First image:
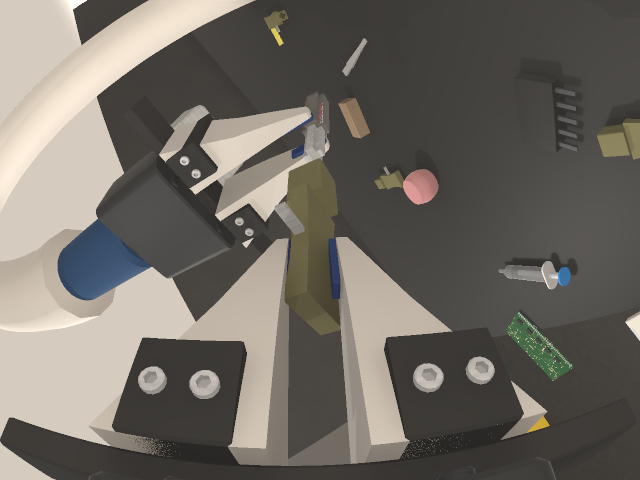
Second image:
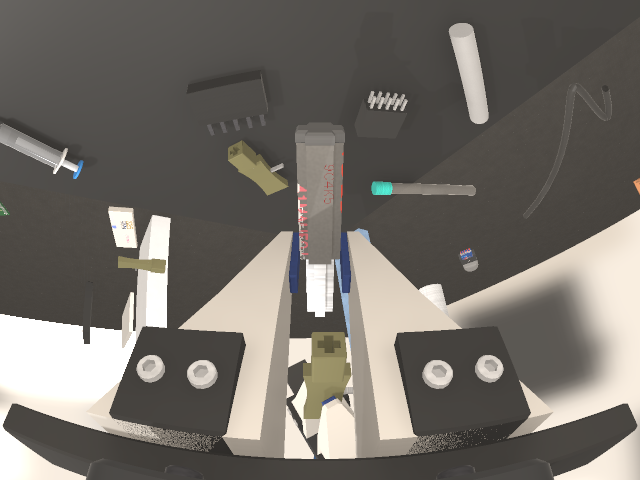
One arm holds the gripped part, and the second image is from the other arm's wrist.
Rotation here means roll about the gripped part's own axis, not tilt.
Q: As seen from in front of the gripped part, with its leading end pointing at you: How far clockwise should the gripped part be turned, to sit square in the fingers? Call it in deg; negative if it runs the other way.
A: -27
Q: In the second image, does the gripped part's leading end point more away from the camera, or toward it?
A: Toward
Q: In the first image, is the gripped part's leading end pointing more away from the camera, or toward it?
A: Away
